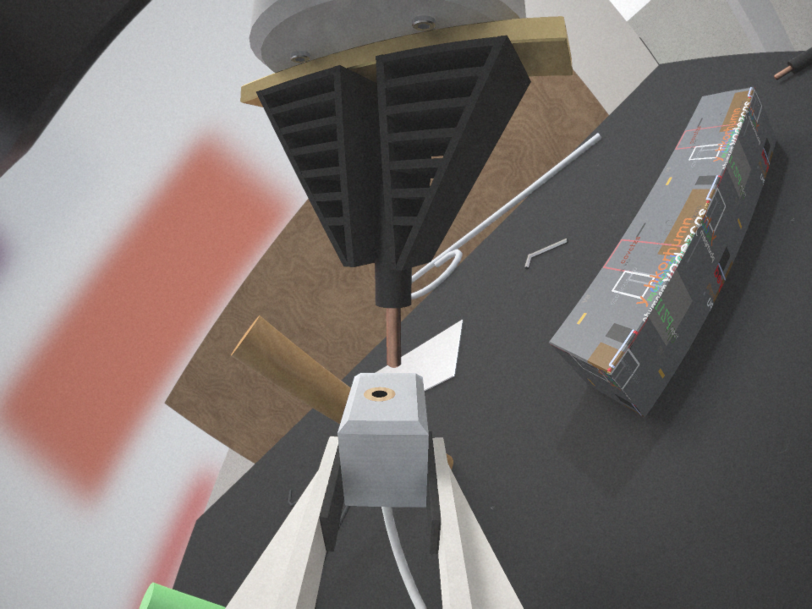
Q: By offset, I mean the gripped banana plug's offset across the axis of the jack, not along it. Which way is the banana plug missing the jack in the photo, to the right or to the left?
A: It's missing it to the right.

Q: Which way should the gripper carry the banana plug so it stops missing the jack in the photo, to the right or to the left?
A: It should carry it to the left.

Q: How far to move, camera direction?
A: 5 mm toward the camera.
